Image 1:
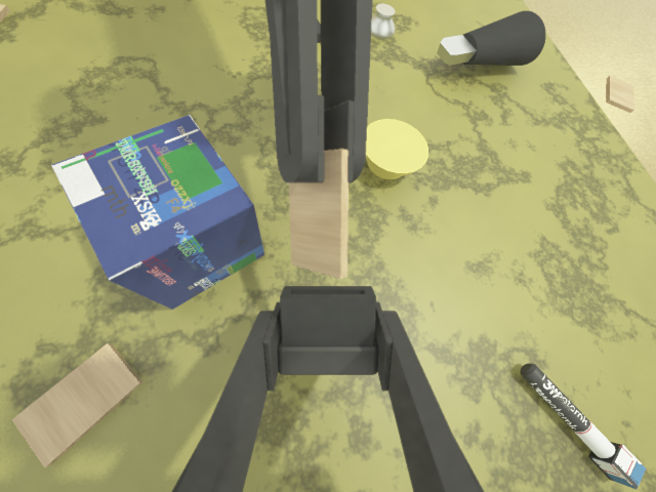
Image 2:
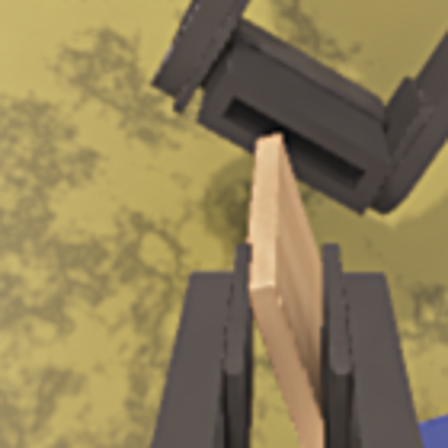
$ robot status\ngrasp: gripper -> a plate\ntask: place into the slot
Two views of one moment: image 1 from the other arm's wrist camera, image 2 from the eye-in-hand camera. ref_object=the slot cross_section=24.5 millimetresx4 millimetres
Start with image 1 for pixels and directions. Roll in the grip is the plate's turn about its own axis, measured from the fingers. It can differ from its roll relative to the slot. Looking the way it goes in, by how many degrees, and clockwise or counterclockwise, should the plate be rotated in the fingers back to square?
It should be rotated 16.7° clockwise back to square.

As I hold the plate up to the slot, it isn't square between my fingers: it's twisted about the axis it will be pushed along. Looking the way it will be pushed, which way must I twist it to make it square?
Clockwise

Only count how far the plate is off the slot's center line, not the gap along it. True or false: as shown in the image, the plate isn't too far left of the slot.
False

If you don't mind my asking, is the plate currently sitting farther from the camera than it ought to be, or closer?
farther

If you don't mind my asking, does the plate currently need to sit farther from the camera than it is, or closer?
closer

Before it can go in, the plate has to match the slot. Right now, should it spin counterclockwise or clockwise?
counterclockwise

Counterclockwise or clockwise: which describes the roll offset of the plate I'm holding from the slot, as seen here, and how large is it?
Clockwise, 41.9°.

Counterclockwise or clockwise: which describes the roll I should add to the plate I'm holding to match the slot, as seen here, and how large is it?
Counterclockwise, 41.9°.
